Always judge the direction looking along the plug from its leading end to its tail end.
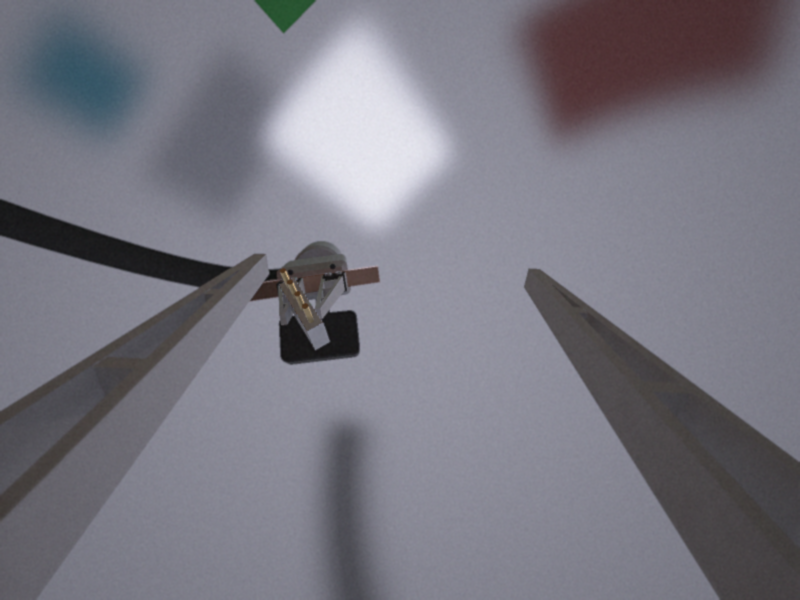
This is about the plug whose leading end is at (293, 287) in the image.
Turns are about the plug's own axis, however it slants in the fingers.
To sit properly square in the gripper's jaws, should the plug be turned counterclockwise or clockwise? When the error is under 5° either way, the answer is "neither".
Clockwise
